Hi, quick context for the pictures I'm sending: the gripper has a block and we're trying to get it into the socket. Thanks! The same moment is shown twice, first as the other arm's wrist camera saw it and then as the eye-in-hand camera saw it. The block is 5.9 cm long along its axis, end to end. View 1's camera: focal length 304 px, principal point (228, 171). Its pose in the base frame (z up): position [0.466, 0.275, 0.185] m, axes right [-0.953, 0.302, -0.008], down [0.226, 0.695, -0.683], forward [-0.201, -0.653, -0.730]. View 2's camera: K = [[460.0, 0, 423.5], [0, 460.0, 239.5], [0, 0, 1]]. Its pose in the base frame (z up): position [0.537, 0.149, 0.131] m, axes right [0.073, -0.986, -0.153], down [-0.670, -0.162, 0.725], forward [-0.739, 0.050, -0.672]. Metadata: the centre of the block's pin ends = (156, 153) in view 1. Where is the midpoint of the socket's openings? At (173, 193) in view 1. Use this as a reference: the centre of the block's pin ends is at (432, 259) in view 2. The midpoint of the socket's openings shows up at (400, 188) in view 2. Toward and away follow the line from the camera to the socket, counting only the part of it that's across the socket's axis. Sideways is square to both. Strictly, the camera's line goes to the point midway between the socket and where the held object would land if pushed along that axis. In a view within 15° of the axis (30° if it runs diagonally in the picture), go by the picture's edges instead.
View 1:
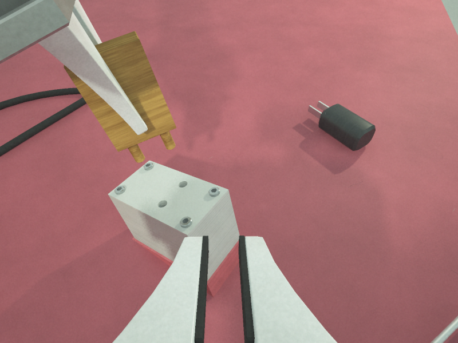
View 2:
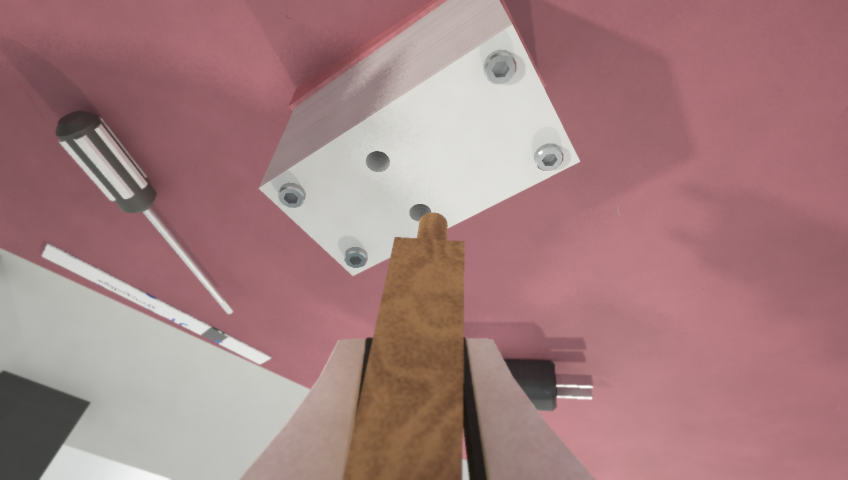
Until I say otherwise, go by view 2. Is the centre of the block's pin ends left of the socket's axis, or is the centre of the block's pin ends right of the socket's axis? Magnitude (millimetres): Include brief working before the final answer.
Tip at (432, 259), socket at (400, 188)
Gap along the axis ≈ 24.7 mm
Pushed straight in, it lands at (428, 187)
Its miss has a component of 28.9 px right
Scale that way ≈ 4.27 px/mm
Offset = 28.9 / 4.27 = 6.8 mm
Answer: 6.8 mm right
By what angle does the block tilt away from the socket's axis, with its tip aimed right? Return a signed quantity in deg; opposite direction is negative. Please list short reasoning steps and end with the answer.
Tip at (432, 259)
30 mm back along its center line: (419, 392)
If it were straight, that would be at (438, 401)
The difference has a component of 19.7 px left
At about 7.0 px/mm, that's 19.7 / 7.0 = 2.8 mm
Its rear end leans asin(2.8 / 30) = 5° that way, so its tip points right
Answer: 5
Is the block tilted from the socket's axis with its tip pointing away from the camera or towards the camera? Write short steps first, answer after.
If it were straight, the block would be seen about 43° from end-on
It's seen about 39° from end-on
Its rear end leans 43 - 39 = 4° towards the camera, so its tip points away from the camera
Answer: Away
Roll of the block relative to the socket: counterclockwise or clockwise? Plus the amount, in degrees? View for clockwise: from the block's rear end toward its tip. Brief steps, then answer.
Across its tip, its midline runs from (419, 258) to (445, 260)
Matched to the socket, that would run from (421, 264) to (443, 254)
So it's rolled about 34° clockwise
Answer: 34 degrees clockwise
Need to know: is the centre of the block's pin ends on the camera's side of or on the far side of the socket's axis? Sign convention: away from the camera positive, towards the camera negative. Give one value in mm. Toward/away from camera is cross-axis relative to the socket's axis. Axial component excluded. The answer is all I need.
-0.4
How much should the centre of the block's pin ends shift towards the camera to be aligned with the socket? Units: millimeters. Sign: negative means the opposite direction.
-0.4
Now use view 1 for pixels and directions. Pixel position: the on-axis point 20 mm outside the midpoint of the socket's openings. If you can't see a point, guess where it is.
(161, 166)
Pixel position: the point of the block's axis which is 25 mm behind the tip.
(136, 116)
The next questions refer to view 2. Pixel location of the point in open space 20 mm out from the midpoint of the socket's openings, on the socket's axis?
(397, 244)
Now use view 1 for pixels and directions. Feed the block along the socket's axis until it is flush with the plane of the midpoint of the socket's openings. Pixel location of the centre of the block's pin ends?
(169, 186)
